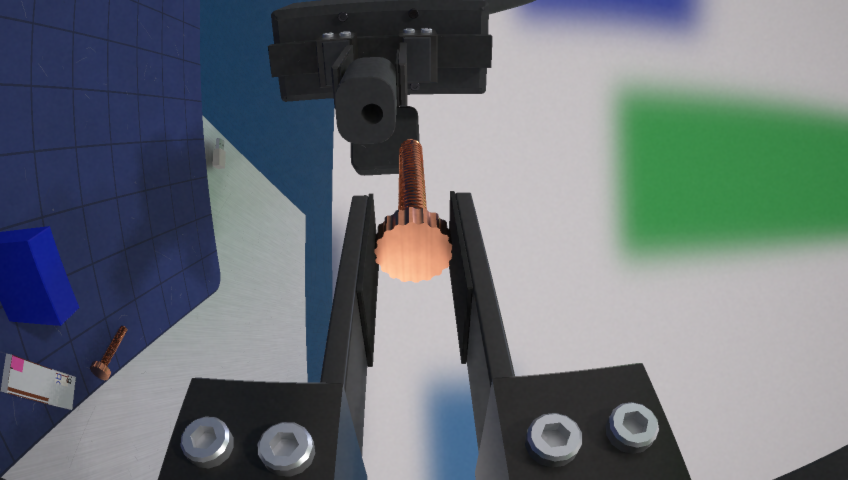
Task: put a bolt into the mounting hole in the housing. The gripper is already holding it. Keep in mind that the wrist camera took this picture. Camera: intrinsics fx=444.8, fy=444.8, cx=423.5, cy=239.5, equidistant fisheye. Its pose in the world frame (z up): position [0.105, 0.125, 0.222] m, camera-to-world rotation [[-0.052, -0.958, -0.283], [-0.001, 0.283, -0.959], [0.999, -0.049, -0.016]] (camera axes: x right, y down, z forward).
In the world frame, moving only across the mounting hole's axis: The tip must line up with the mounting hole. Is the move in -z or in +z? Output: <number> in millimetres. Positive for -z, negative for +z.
11.9
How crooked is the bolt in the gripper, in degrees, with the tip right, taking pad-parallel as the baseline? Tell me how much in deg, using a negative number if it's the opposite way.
0
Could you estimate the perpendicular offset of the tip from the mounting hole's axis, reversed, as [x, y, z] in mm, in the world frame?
[0.3, 0.4, -11.9]
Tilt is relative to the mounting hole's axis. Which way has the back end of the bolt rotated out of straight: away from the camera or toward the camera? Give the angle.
Away from the camera, 3°
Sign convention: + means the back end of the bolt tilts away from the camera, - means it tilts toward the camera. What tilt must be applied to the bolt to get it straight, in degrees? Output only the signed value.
-3
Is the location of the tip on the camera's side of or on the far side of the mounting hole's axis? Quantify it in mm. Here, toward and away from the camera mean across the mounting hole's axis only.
Camera's side, 1.5 mm
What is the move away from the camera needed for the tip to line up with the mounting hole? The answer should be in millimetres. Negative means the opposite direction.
1.5
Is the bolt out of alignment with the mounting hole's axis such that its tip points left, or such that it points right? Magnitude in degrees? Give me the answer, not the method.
0°
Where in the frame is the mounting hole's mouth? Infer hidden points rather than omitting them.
(372, 114)
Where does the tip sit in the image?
(410, 148)
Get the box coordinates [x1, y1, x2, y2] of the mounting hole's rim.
[361, 103, 383, 124]
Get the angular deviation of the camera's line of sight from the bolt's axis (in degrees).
27°
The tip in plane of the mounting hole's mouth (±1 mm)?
No
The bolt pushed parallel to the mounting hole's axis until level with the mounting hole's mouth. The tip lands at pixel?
(409, 112)
